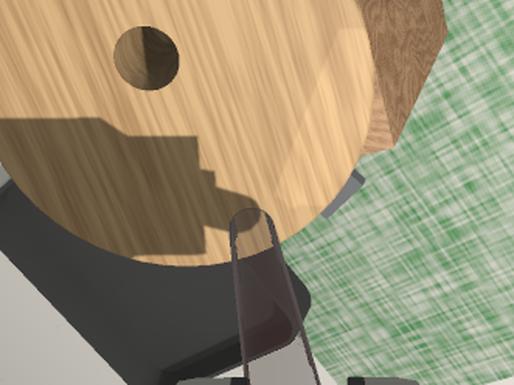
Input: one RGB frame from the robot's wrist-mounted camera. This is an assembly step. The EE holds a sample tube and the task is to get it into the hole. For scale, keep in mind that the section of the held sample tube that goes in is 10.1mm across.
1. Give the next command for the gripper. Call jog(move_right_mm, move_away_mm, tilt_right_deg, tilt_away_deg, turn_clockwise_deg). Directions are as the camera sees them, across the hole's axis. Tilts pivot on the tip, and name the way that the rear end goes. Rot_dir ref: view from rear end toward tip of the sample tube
jog(-32.0, -27.1, -4, 11, 0)
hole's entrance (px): [146, 59]
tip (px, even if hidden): [251, 228]
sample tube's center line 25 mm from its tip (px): [260, 274]
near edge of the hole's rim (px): [154, 27]
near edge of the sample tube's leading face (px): [257, 209]
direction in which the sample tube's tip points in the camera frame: [-0.11, -0.28, 0.95]
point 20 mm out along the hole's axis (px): [125, 88]
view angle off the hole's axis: 19°
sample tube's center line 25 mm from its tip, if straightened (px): [244, 292]
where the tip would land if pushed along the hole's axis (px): [253, 212]
